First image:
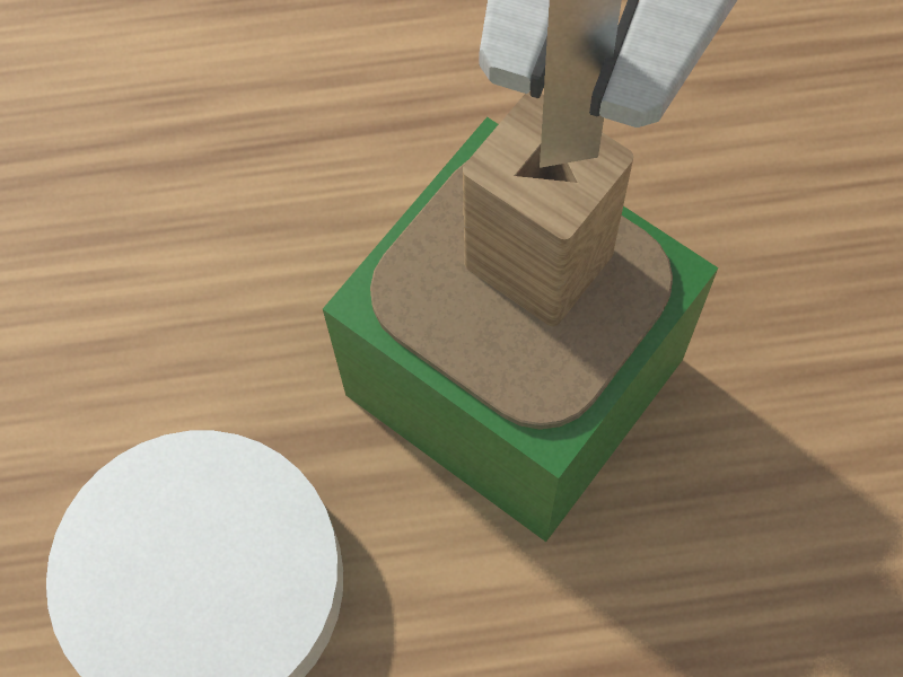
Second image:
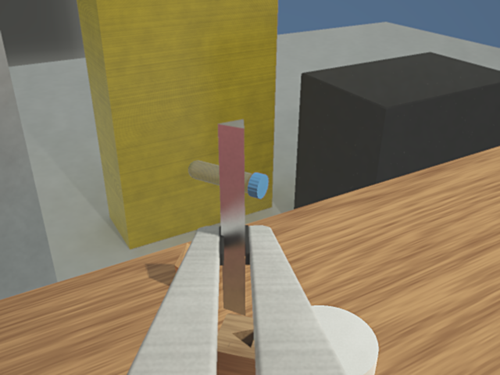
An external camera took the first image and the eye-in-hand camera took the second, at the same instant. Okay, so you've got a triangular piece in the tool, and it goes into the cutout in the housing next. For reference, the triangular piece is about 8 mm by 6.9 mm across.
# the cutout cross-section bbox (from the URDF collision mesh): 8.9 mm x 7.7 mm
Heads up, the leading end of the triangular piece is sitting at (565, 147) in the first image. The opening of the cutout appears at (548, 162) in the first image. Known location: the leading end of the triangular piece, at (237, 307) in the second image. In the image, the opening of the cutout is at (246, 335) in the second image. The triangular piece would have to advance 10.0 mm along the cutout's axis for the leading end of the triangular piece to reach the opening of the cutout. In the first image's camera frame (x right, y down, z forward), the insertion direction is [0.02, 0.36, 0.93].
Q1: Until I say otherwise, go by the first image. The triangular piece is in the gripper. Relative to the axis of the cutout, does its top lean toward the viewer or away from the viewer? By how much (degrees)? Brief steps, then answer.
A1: If it were straight, the triangular piece would be seen about 29° from end-on
It's seen about 26° from end-on
Its top leans 29 - 26 = 3° toward the viewer, so its tip points away from the viewer
Answer: Toward, 3 deg
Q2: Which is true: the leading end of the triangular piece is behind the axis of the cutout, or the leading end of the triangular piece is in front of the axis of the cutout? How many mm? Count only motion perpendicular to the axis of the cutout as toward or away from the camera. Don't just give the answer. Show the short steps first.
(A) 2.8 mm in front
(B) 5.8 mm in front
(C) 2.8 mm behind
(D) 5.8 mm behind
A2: The first image: tip at (565, 147), cutout at (548, 162)
The second image: tip at (237, 307), cutout at (246, 335)
Let g be the gap along the axis, d the offset away from the first image's camera, and s the offset to the right in the first image
s ≈ 2.1 mm
In the first image it looks 2.3 mm out along the axis: 0.48 g + 0.88 d - 0.01 s = 2.3
In the second image it looks 8.6 mm out along the axis: 0.71 g - 0.68 d - 0.18 s = 8.6
Solving: g = 10.0 mm, d = -2.8 mm
Answer: A
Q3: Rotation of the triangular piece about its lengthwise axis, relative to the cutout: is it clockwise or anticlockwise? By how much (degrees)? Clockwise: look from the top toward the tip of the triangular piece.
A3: Anticlockwise, 17 deg
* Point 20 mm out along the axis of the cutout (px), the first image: (555, 88)
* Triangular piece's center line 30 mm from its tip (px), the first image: (576, 32)
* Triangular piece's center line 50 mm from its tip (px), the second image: (235, 162)
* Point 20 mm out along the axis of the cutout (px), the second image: (246, 287)
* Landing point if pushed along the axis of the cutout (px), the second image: (238, 331)
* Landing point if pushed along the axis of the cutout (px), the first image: (561, 181)
